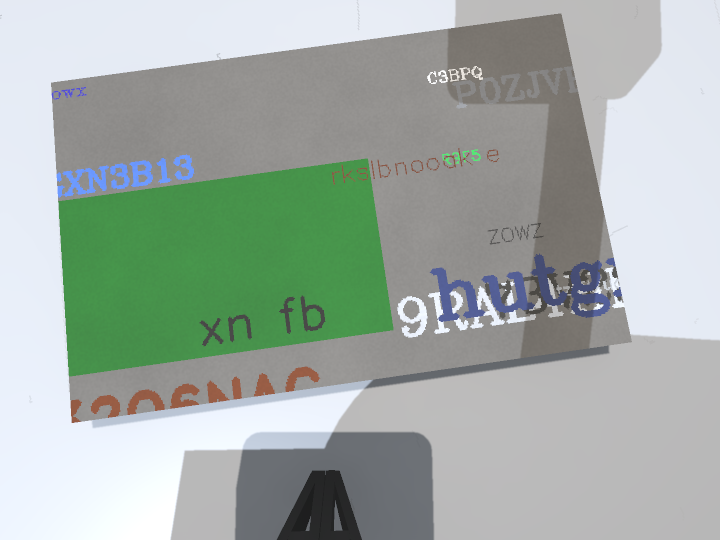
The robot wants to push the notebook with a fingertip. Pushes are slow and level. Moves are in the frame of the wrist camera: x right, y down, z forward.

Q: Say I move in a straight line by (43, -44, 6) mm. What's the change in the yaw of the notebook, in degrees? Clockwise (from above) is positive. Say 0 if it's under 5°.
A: -12

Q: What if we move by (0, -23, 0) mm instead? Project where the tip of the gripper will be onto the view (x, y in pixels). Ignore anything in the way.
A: (326, 389)

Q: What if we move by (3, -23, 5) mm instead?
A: (338, 383)

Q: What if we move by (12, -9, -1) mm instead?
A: (374, 442)
